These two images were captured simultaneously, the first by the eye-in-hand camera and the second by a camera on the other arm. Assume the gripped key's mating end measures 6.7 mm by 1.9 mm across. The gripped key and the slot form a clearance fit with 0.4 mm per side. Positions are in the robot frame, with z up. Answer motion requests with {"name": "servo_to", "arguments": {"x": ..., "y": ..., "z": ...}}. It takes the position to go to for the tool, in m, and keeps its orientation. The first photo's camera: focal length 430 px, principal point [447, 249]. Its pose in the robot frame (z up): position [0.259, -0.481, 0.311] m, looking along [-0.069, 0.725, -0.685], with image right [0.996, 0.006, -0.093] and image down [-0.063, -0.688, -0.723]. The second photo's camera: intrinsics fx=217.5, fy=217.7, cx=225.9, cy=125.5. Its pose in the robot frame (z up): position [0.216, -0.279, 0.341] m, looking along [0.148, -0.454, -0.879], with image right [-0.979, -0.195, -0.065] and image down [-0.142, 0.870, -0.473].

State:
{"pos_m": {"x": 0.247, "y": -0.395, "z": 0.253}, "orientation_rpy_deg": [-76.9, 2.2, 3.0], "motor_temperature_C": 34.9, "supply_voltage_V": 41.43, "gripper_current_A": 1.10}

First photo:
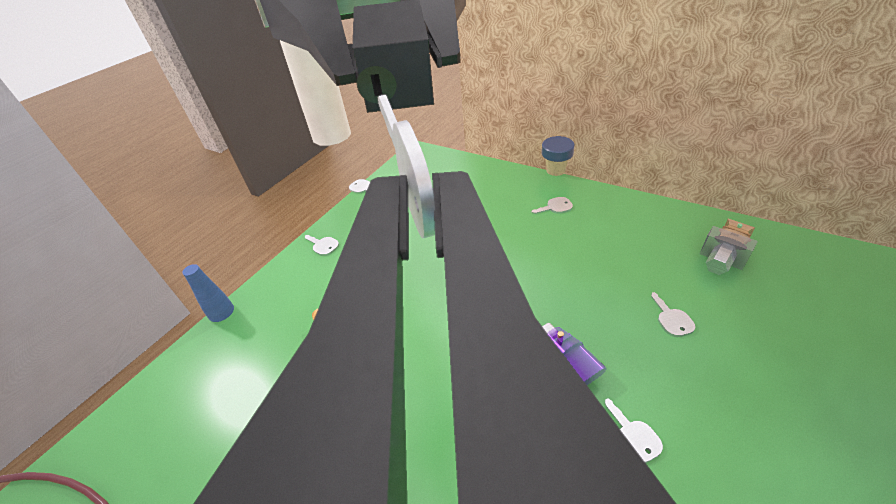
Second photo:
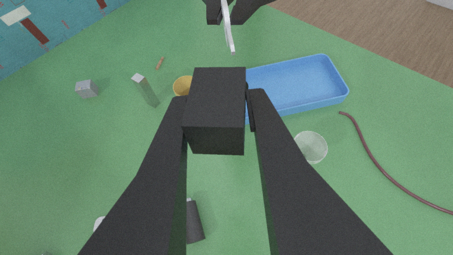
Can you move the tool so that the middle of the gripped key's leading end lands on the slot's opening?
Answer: {"name": "servo_to", "arguments": {"x": 0.243, "y": -0.376, "z": 0.250}}
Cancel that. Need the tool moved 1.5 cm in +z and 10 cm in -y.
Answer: {"name": "servo_to", "arguments": {"x": 0.247, "y": -0.495, "z": 0.268}}
